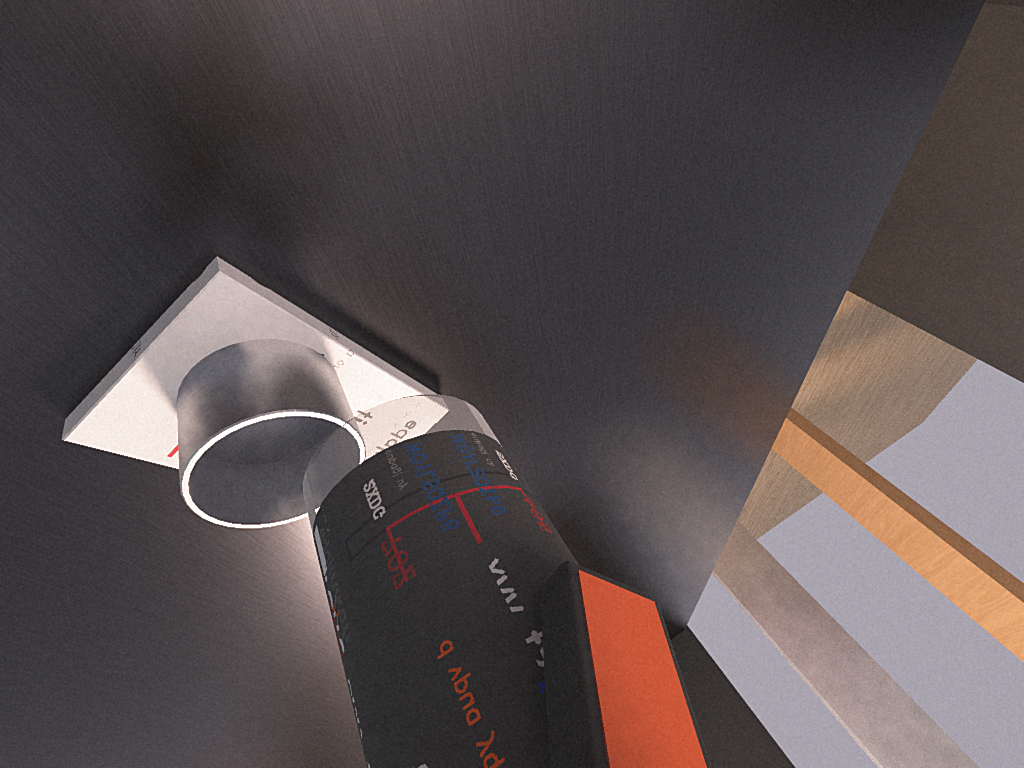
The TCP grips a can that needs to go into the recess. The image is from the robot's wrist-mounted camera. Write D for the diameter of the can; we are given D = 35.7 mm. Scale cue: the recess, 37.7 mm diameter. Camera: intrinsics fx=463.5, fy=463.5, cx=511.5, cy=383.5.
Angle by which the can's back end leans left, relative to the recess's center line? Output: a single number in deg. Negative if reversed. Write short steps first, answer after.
Leading end at (400, 459)
30 mm back along its center line: (461, 599)
If it were straight, that would be at (463, 599)
The difference has a component of 2.5 px left
At about 6.71 px/mm, that's 2.5 / 6.71 = 0.4 mm
Its back end leans asin(0.4 / 30) = 1° that way, so its leading end points right
Final answer: 1
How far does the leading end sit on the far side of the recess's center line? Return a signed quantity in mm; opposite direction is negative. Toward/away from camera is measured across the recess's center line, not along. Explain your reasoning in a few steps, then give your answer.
Leading end at (400, 459), recess at (282, 473)
Gap along the axis ≈ 26.3 mm
Pushed straight in, it lands at (362, 376)
Its miss has a component of 68.6 px toward the camera
Scale that way ≈ 2.99 px/mm
Offset = 68.6 / 2.99 = 22.9 mm
Final answer: -22.9
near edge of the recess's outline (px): (258, 421)
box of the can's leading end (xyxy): [313, 396, 474, 513]
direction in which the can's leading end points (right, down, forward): [-0.47, -0.62, 0.63]
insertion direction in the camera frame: [-0.48, -0.62, 0.63]
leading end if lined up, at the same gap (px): (303, 567)
